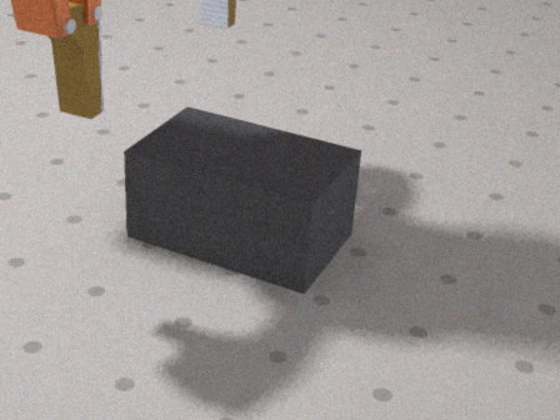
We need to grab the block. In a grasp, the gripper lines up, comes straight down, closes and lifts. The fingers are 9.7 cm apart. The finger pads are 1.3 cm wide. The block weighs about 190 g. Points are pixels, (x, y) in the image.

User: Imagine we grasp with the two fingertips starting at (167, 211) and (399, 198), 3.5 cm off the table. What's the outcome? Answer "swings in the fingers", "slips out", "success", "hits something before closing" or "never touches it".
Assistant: slips out
